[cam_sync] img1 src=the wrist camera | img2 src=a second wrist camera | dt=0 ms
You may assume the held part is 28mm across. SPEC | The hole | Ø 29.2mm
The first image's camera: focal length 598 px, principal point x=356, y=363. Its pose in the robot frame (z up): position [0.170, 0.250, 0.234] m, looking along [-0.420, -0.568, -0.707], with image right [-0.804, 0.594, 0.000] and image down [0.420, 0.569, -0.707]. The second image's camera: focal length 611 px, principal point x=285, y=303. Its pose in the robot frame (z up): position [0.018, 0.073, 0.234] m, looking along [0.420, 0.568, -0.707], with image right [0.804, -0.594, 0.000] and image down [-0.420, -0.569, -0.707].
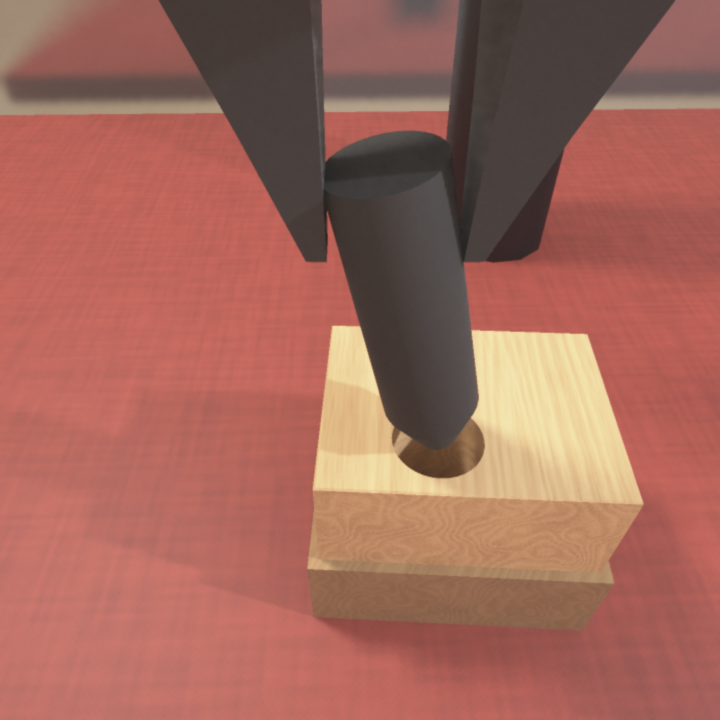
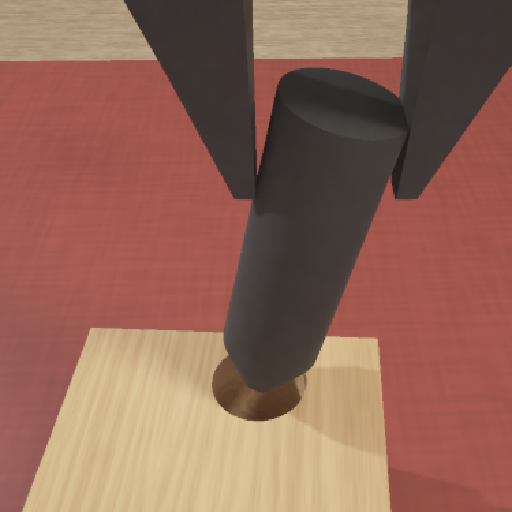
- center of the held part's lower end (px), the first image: x=437, y=434
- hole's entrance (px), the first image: x=438, y=439
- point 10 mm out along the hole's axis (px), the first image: x=441, y=419
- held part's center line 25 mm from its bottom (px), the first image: x=426, y=379
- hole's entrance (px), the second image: x=259, y=381
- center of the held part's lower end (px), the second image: x=260, y=375
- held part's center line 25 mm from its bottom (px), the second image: x=277, y=321
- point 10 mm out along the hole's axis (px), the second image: x=258, y=360
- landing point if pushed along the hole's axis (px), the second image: x=260, y=381
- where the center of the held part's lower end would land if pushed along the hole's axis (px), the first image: x=436, y=439
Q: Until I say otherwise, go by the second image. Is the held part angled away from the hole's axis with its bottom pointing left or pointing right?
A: left
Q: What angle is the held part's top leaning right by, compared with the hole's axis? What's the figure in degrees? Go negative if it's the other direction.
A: 12
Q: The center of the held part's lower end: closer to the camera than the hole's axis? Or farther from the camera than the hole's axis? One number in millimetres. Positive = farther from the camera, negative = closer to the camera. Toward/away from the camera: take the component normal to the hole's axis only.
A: -0.1
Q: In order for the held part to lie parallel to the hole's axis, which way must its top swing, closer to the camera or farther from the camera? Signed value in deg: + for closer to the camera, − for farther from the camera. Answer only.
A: -1
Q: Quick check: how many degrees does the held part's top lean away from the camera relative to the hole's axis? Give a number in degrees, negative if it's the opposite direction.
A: -1
